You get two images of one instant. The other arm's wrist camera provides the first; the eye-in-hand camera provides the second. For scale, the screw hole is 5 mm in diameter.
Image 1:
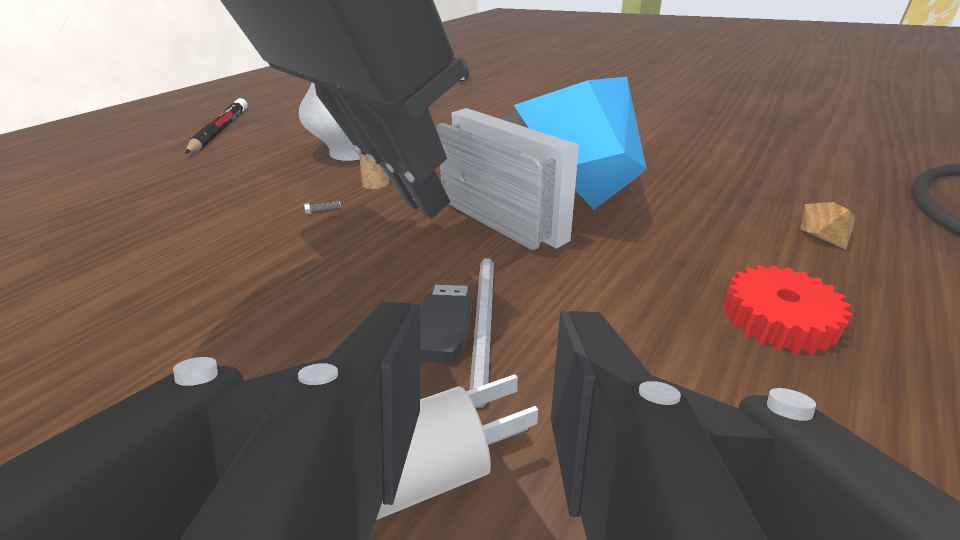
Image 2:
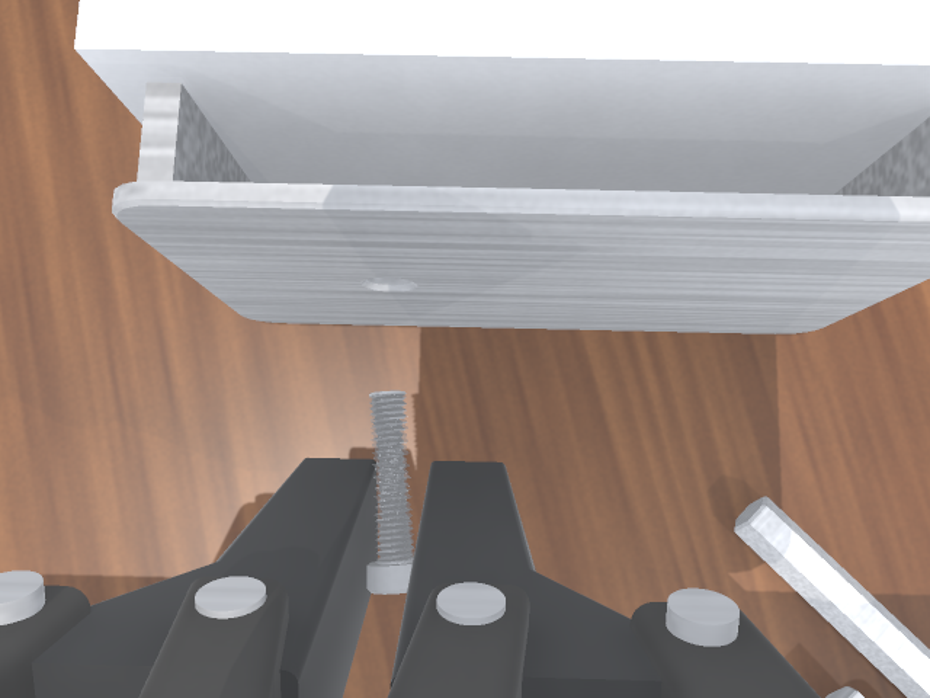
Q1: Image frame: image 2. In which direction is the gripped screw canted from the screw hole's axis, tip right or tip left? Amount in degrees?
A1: Left, 5°

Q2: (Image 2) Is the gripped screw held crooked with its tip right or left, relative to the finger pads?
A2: Left

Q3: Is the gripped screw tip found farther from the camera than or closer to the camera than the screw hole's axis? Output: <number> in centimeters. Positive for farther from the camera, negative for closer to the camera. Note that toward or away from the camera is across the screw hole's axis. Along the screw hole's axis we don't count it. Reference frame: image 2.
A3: -0.05
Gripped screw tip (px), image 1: (445, 183)
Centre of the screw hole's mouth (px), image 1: (463, 176)
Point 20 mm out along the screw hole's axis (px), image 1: (432, 188)
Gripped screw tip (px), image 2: (387, 392)
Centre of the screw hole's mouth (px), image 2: (389, 284)
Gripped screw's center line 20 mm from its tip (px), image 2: (397, 589)
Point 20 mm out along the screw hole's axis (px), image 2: (381, 472)
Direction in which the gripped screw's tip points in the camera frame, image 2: [-0.07, -0.99, 0.15]
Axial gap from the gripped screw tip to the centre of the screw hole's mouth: 1.17 cm
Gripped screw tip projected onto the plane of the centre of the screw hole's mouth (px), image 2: (391, 283)
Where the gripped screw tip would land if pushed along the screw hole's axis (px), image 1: (463, 176)
